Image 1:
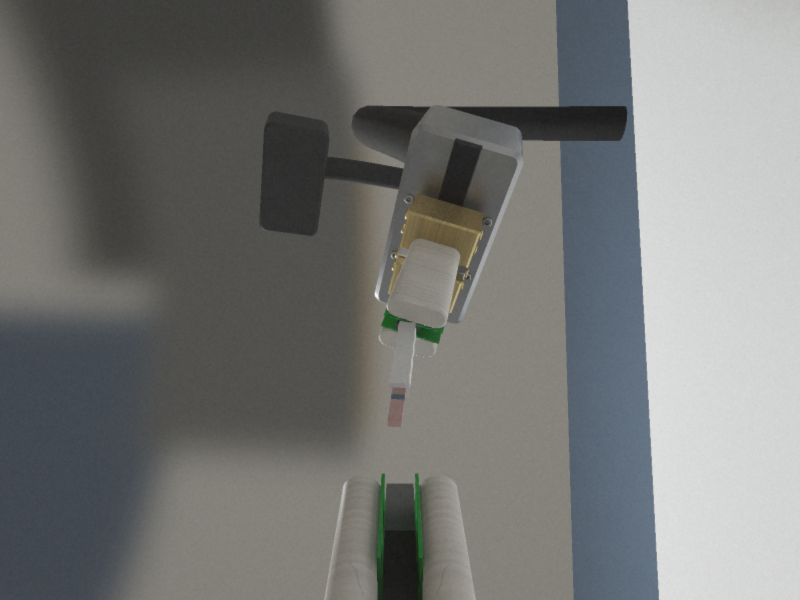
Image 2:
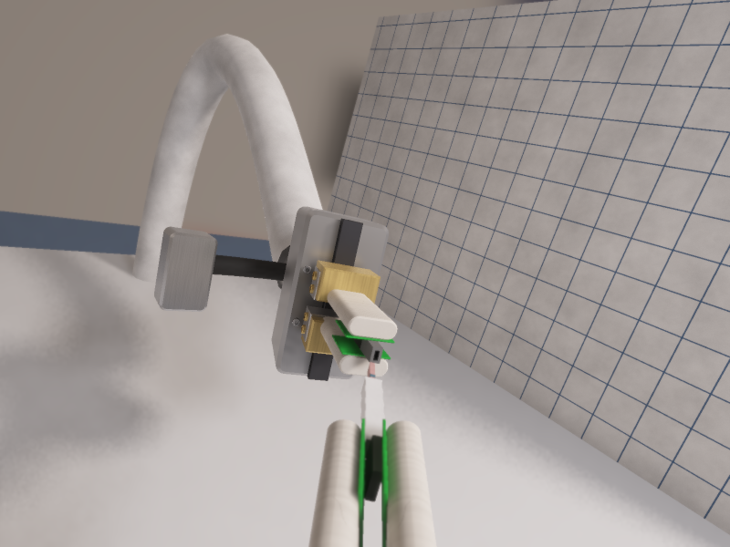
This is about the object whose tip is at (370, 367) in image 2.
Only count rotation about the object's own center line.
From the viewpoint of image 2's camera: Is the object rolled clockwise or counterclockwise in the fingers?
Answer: Clockwise
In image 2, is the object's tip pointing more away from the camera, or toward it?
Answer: Away
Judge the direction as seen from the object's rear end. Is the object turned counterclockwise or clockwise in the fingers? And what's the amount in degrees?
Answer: 14° clockwise
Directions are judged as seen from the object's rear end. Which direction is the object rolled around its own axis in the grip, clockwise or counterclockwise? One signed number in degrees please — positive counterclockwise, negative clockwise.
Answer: -14
